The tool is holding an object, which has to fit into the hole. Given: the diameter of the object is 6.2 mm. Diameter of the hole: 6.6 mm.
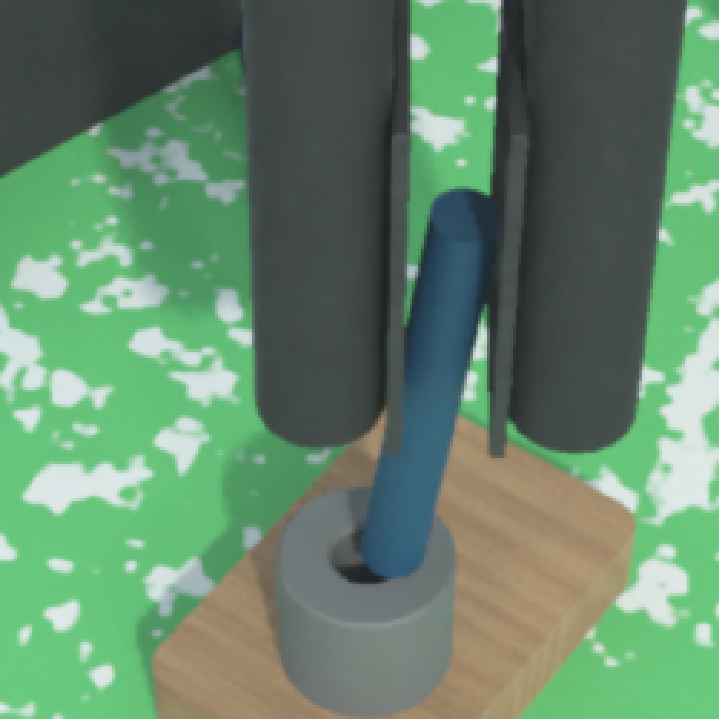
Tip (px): [392, 551]
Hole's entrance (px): [366, 553]

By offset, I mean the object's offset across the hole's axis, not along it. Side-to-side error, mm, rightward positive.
2 mm

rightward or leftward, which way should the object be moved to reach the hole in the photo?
leftward
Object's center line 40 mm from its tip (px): [452, 283]
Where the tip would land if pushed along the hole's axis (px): [392, 554]
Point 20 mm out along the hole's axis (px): [368, 418]

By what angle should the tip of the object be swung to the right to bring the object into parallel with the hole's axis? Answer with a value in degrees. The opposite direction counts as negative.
6

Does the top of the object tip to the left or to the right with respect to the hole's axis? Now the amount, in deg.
Right, 6°

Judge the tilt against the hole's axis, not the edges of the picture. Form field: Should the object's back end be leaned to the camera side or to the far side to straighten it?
The back end should be leaned 3° to the far side.
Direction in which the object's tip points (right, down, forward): [-0.06, 0.64, 0.77]
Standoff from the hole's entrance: 1 mm
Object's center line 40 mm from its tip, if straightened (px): [400, 262]
